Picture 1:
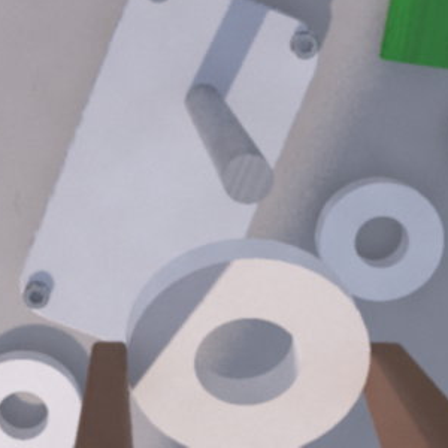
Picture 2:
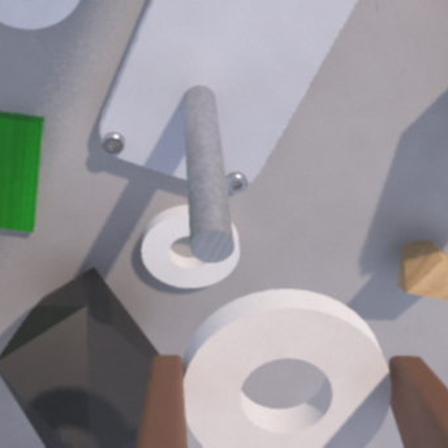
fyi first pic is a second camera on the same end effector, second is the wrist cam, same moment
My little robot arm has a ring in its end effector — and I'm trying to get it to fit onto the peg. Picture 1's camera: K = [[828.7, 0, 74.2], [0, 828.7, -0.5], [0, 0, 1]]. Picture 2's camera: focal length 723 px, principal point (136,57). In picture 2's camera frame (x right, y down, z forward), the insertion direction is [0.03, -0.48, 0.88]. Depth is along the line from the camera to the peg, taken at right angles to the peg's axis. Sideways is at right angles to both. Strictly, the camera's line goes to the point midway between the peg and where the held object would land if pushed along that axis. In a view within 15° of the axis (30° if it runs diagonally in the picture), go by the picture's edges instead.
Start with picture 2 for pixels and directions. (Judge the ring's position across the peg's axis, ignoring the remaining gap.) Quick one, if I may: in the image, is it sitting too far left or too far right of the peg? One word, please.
right
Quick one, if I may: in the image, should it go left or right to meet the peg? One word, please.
left
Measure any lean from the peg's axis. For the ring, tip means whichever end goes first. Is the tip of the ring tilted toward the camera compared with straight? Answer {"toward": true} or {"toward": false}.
{"toward": false}
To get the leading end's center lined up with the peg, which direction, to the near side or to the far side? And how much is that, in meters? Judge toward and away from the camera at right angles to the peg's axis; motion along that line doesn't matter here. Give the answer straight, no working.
0.0076 m to the far side
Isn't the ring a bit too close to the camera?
Yes
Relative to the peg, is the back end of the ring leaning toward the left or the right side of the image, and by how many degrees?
Toward the right side, 2.1 degrees
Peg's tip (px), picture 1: (248,179)
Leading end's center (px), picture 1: (241,337)
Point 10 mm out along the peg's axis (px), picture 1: (260,199)
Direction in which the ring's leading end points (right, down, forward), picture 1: [0.02, -0.30, 0.95]
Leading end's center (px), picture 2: (280,373)
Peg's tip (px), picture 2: (212,246)
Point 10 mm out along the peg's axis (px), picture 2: (215,283)
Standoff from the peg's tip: 0.0368 m
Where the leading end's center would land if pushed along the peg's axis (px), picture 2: (253,213)
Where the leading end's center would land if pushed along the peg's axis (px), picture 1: (202,228)
